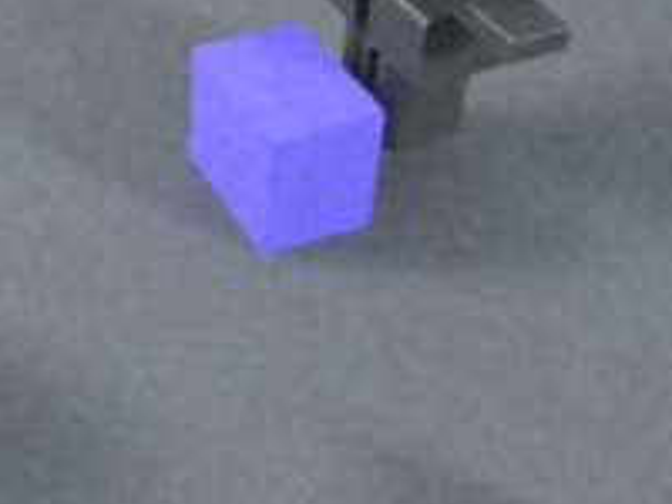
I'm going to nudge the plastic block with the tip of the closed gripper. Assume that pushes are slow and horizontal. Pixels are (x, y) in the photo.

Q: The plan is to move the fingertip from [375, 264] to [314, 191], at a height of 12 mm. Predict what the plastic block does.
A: It slides along with almost no turn.
